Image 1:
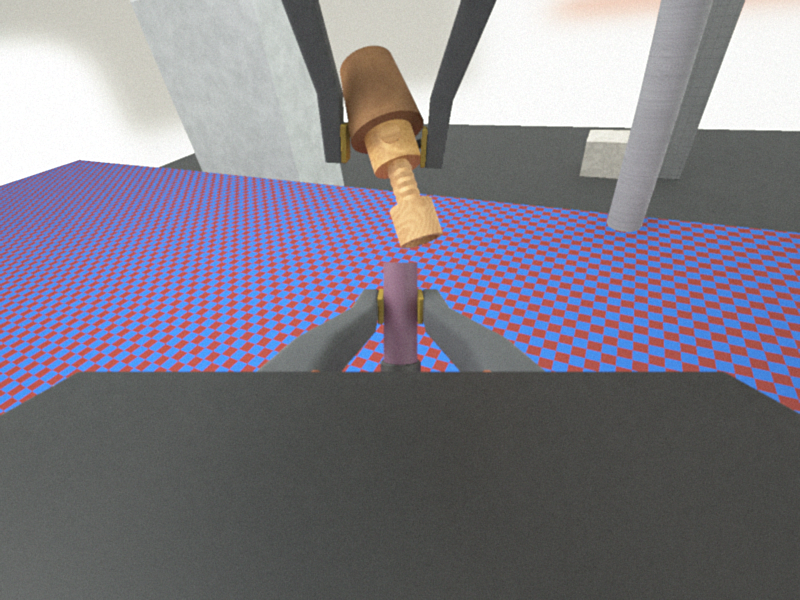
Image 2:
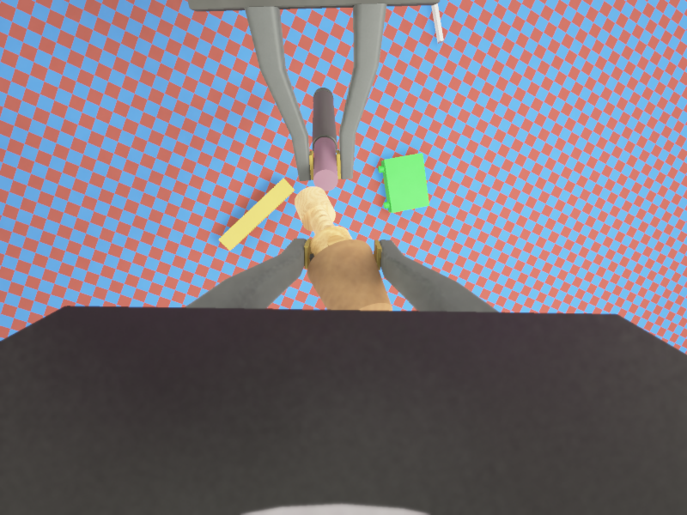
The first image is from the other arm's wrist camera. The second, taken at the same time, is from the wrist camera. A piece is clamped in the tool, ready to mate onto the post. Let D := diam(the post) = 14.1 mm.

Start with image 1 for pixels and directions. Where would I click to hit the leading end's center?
(422, 241)
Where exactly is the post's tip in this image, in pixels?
(400, 263)
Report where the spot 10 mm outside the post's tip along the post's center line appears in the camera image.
(400, 238)
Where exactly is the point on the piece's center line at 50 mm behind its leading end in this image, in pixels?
(387, 132)
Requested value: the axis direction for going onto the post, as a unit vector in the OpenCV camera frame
[0.00, 1.00, 0.06]
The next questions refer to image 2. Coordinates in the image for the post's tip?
(325, 180)
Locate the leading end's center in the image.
(310, 199)
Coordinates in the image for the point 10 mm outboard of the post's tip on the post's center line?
(326, 190)
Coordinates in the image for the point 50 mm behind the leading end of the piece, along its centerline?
(341, 265)
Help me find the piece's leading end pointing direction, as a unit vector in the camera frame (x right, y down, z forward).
[-0.35, -0.73, 0.59]
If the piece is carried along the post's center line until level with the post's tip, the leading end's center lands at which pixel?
(310, 190)
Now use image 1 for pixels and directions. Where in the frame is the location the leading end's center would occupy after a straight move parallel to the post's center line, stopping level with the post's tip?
(421, 263)
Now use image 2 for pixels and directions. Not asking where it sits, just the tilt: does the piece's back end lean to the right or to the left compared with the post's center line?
Right
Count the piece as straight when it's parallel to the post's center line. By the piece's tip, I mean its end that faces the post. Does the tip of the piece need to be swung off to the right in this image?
Yes.
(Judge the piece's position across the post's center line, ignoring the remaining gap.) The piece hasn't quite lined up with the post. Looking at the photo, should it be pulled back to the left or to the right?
It should be pulled back to the right.
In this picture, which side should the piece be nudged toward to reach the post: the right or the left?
It should be nudged toward the right.
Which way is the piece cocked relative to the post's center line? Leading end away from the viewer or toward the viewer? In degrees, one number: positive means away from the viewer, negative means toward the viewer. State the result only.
-5
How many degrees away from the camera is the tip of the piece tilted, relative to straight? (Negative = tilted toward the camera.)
-5°
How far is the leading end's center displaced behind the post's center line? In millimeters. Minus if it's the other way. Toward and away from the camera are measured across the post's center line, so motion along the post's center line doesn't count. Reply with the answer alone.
+6.7
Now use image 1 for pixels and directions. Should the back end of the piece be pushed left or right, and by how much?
Right, 18°
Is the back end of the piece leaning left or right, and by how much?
Left, 18°
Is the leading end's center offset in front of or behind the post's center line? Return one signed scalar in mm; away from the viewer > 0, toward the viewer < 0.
+6.4
